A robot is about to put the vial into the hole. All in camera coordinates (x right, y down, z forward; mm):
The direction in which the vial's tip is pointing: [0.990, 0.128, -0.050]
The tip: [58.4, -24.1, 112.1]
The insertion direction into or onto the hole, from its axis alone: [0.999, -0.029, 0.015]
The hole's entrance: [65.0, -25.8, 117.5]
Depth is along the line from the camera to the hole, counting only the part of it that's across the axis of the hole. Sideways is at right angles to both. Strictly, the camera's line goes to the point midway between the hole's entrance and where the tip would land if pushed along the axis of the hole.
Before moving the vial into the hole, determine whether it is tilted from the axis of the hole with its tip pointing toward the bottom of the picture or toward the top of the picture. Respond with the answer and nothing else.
Down

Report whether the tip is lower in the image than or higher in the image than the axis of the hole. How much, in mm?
0.3 mm lower

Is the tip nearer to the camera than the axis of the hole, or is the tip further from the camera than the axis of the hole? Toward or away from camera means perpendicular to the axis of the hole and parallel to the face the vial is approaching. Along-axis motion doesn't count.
Nearer

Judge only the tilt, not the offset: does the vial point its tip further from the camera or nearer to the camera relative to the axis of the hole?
Nearer
